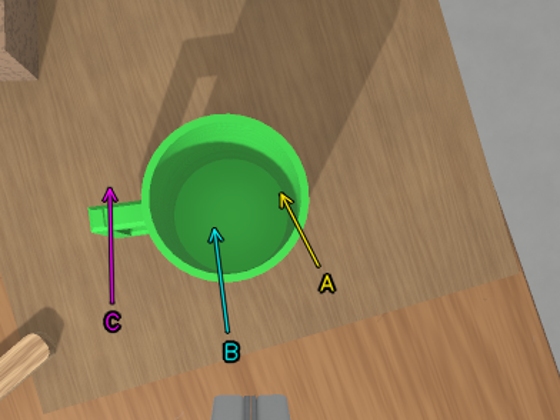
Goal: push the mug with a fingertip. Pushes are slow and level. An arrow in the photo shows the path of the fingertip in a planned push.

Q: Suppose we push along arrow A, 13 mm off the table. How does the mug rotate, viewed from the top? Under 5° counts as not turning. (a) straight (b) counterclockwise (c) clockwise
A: b
